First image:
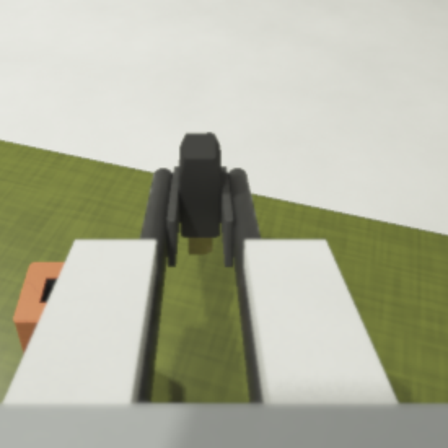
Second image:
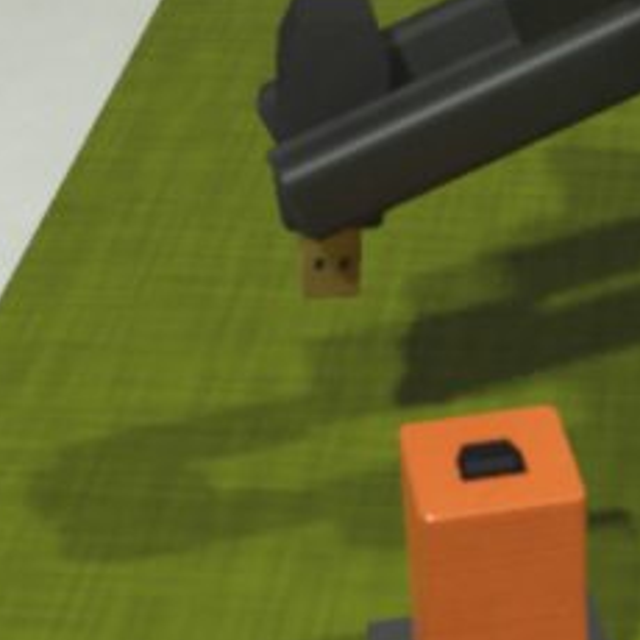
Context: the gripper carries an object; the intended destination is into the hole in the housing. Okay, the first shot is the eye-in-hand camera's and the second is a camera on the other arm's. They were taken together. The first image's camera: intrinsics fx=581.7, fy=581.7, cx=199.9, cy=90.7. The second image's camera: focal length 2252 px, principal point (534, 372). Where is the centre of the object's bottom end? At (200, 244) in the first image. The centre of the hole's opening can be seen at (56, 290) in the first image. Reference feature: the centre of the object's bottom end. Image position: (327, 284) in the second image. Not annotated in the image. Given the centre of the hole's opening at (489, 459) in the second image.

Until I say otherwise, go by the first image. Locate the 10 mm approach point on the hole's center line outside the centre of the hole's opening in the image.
(51, 266)
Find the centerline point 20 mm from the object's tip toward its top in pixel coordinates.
(200, 201)
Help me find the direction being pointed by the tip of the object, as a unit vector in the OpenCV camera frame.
[0.00, 0.78, 0.63]
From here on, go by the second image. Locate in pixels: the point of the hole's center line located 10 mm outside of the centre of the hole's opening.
(486, 395)
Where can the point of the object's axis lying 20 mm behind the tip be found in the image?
(330, 159)
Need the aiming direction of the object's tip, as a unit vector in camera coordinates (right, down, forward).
[-0.07, 0.82, 0.56]
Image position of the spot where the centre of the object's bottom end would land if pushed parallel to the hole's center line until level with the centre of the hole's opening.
(328, 296)
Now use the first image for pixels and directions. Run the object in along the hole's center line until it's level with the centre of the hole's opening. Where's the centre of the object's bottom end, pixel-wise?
(200, 248)
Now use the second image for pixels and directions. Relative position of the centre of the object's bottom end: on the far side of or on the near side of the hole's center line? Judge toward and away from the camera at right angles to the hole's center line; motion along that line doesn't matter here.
far side
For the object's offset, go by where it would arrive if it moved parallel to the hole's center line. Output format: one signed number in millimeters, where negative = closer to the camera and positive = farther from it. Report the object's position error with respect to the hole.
39.7
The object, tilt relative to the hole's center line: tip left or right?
left
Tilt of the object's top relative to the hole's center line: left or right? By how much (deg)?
5° right
